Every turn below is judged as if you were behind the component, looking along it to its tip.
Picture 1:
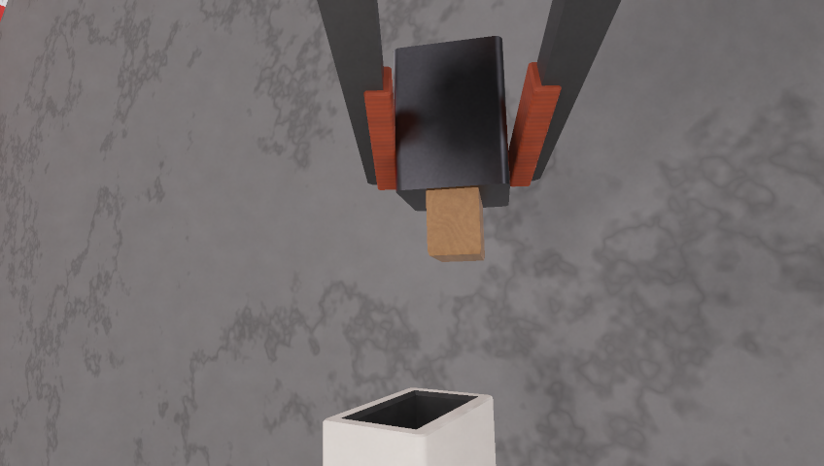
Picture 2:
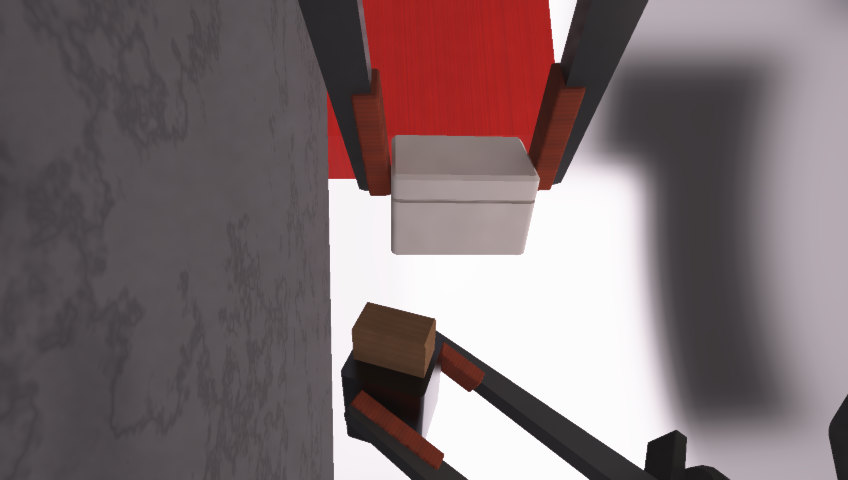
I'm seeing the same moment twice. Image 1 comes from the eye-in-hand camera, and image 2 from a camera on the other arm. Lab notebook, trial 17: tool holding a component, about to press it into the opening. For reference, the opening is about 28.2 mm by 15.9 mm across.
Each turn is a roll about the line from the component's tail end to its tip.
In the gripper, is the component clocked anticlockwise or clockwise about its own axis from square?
clockwise
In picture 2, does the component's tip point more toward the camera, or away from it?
toward
